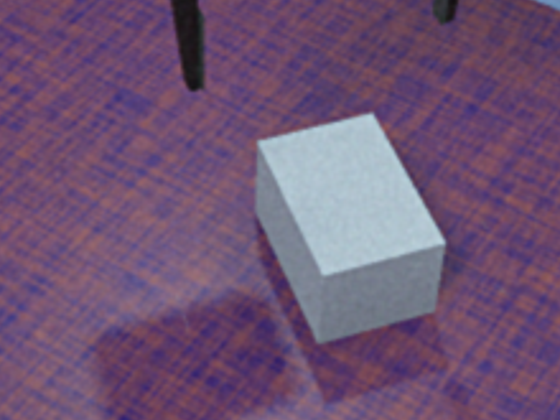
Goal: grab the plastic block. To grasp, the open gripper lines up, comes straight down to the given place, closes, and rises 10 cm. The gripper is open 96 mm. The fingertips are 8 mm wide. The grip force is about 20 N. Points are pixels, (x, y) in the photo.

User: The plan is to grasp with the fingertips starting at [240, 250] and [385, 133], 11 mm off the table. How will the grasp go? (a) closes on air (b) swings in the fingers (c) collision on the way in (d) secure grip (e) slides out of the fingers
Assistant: e
